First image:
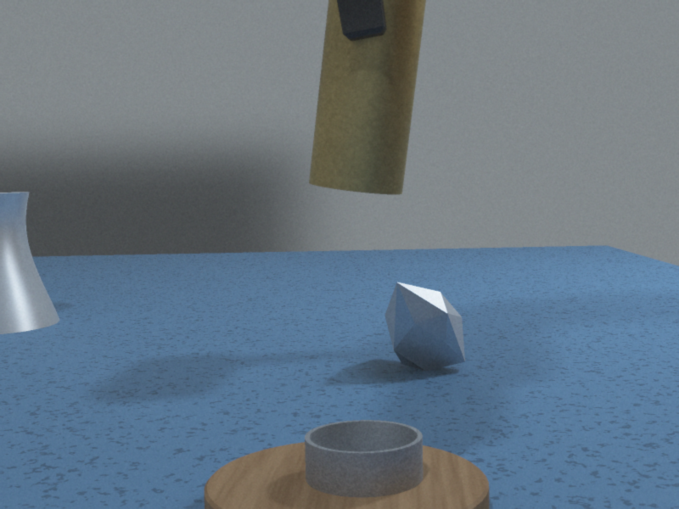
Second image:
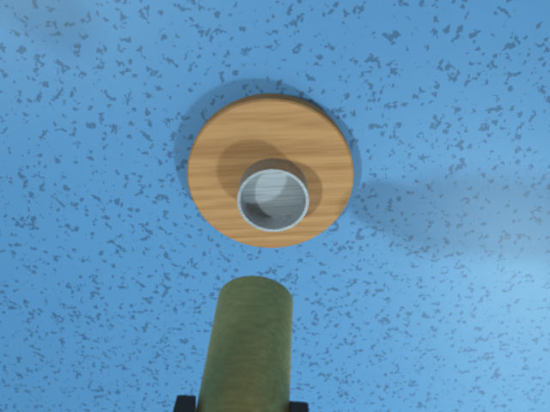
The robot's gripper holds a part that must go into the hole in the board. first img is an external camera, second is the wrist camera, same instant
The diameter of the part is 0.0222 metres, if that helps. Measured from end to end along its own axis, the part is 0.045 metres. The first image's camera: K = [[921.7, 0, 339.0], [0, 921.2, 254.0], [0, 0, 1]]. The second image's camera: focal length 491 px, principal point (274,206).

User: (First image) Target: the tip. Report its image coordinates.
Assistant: (355,188)
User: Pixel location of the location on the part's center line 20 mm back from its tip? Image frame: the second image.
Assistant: (248,360)
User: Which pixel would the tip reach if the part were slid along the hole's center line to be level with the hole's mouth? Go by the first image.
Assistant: (360,440)
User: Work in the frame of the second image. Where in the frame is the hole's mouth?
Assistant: (272,201)
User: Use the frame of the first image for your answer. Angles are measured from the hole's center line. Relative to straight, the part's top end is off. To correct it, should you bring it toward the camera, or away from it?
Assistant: away
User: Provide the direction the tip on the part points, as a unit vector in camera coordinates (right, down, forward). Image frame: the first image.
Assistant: [-0.11, 0.98, 0.15]
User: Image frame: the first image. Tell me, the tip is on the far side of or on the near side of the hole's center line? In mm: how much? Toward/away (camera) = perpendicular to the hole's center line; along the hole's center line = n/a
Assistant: 4 mm to the near side
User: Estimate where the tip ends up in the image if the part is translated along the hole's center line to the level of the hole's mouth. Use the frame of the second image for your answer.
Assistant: (262,201)
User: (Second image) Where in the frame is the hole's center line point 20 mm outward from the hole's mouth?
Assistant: (272,228)
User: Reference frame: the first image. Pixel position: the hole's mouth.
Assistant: (363,435)
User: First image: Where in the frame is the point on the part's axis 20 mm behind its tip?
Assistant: (365,102)
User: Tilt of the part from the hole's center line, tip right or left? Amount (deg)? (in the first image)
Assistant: 8 deg left
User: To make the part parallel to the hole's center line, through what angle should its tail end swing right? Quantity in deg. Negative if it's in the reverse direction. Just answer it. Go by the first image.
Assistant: -8
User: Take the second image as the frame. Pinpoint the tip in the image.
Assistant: (255,302)
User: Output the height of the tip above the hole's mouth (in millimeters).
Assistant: 61
